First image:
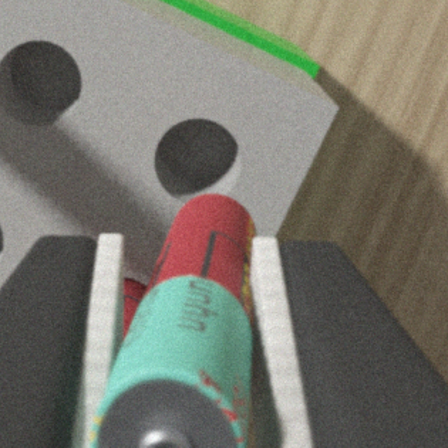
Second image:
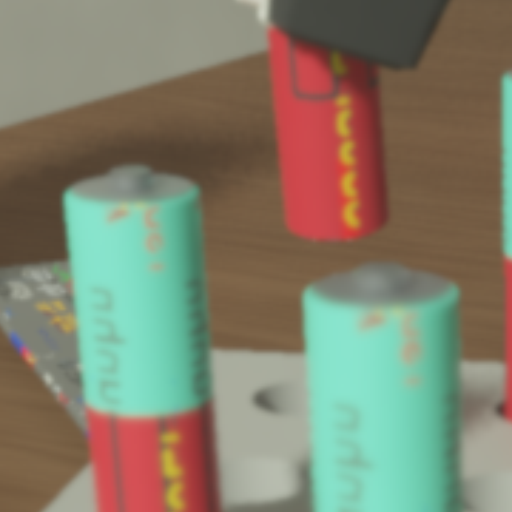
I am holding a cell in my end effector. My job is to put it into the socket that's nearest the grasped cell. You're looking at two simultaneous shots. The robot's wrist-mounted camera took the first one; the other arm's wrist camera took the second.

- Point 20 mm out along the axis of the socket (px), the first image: (203, 212)
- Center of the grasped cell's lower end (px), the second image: (338, 223)
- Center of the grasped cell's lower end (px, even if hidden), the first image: (214, 235)
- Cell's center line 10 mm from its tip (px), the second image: (330, 124)
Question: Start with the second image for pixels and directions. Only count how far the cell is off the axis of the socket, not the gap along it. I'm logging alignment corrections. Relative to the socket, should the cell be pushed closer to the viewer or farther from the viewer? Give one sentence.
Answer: It should be pushed closer to the viewer.
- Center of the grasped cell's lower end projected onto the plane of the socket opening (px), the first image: (207, 188)
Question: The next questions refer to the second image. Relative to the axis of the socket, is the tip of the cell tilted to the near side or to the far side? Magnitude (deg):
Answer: 8° to the far side
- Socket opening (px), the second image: (312, 397)
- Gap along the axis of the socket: 17.3 mm
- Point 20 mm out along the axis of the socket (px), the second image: (302, 201)
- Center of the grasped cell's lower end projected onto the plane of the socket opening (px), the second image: (345, 390)
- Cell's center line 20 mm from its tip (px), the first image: (199, 302)
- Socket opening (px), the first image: (197, 161)
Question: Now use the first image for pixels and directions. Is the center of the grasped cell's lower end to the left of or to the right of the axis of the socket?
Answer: Right
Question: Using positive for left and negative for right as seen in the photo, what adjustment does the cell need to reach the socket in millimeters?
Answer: +0.9 mm
